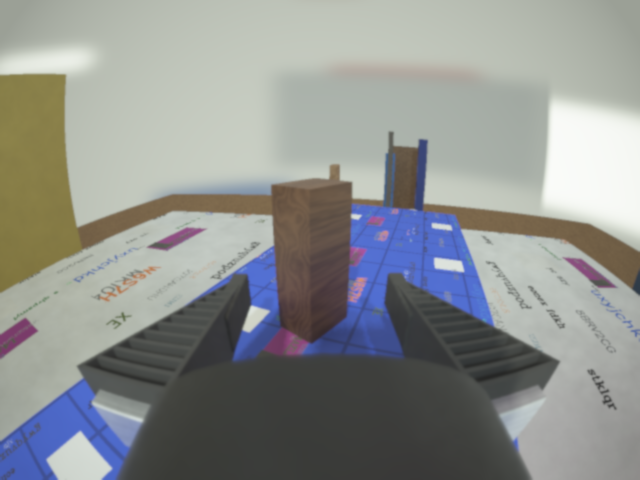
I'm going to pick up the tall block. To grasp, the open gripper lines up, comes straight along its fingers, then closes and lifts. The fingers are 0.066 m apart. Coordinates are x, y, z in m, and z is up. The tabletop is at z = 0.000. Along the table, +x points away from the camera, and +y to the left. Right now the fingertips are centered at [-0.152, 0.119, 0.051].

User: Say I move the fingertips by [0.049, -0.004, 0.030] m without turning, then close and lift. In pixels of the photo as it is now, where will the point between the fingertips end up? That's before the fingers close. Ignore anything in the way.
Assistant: [324, 206]

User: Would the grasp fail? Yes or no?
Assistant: No

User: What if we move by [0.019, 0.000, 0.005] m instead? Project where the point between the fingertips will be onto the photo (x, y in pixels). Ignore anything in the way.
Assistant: [318, 264]

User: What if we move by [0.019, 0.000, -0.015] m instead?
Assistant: [318, 296]

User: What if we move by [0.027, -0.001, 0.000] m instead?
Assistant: [320, 265]

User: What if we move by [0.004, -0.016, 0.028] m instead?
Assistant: [353, 232]
